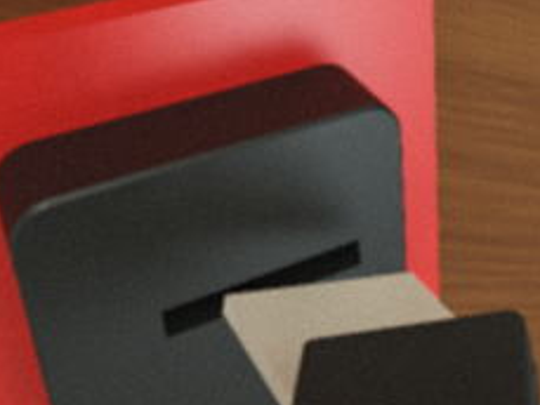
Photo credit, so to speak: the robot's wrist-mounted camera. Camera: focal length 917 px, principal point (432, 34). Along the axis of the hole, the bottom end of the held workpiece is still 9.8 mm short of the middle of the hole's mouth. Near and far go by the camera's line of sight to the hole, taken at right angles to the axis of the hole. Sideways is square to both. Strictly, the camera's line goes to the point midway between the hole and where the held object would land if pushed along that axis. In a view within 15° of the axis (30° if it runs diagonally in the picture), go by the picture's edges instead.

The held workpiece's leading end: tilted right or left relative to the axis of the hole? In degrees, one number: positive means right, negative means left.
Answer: -2
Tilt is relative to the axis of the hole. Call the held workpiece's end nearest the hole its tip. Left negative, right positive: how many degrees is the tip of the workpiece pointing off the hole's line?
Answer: -2°
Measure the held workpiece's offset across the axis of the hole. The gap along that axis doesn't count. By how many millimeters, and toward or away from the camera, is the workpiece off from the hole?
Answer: 3.3 mm toward the camera.
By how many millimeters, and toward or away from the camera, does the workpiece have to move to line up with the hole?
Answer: 3.3 mm away from the camera.
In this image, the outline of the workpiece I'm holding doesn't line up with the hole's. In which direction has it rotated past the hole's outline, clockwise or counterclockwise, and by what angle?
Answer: Clockwise, 16°.
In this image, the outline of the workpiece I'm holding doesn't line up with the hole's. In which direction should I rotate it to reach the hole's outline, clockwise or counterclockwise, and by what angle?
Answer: Counterclockwise, 16°.
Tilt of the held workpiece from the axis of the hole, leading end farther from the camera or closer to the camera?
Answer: Farther
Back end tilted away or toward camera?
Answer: toward
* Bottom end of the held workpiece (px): (322, 290)
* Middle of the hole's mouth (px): (266, 286)
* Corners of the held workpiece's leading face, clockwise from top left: (225, 294), (410, 271), (407, 286), (222, 311)
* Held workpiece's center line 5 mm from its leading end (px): (340, 313)
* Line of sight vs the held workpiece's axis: 42°
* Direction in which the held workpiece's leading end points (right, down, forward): [-0.52, -0.30, 0.80]
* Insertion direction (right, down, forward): [-0.51, -0.36, 0.78]
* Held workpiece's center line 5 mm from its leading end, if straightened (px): (340, 316)
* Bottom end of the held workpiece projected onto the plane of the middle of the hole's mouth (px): (290, 245)
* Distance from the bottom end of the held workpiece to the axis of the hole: 6.1 mm
